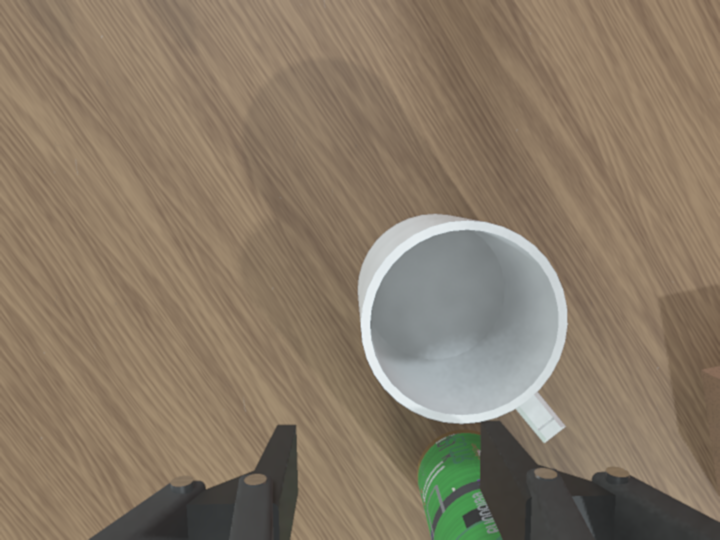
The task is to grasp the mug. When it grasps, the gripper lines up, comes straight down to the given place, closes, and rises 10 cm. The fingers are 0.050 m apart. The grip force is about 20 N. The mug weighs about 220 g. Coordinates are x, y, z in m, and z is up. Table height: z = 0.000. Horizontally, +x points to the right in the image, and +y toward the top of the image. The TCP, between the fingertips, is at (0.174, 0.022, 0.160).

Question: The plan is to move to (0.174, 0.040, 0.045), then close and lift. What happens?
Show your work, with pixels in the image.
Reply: Open fingertips: (320, 310) and (426, 309)
Their height above the table: 0.045 m
Way in: clear.
The fingers overlap it by 0.039 m from their tips.
Width at the pads: 0.005 m
Once gripped, the pads press on it about 10° from head-on.
Weight: about 220 g
Center of mass: (451, 310), 0.043 m horizontally from the middle of where it's gripped
The pads can hold that.
Answer: It's held firmly, and lifts cleanly.

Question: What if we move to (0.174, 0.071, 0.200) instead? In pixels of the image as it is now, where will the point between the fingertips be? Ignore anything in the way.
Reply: (405, 313)

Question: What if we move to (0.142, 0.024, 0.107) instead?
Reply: (292, 386)
